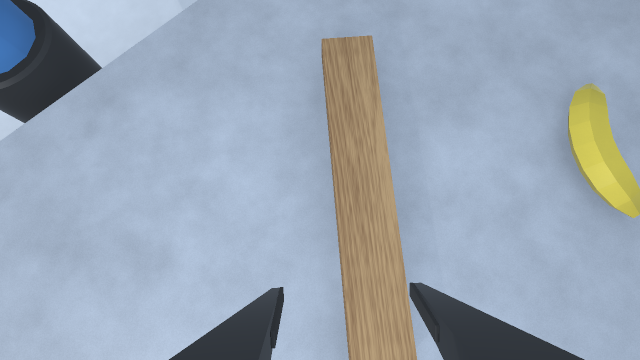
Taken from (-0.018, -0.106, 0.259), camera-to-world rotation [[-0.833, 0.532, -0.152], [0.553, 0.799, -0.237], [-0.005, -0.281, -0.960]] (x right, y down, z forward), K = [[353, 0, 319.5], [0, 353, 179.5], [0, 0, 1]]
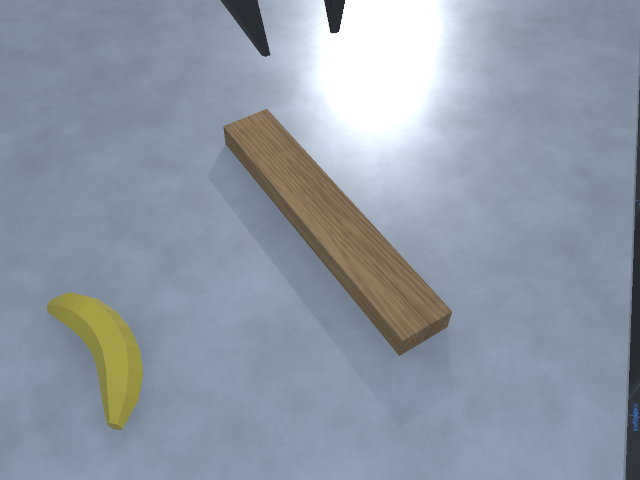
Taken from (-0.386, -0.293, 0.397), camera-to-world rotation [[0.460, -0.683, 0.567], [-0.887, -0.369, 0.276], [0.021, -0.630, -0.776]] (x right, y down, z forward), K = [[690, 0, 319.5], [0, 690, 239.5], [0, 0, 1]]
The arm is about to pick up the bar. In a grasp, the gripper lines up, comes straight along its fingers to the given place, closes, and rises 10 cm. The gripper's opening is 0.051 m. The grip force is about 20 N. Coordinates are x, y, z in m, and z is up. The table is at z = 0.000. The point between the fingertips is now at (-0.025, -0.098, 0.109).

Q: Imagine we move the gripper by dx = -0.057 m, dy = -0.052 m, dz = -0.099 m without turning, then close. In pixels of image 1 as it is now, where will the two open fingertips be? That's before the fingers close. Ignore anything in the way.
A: (326, 182) and (396, 180)

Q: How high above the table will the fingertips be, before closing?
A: 0.009 m

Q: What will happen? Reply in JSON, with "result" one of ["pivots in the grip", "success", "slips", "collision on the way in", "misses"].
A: {"result": "success"}
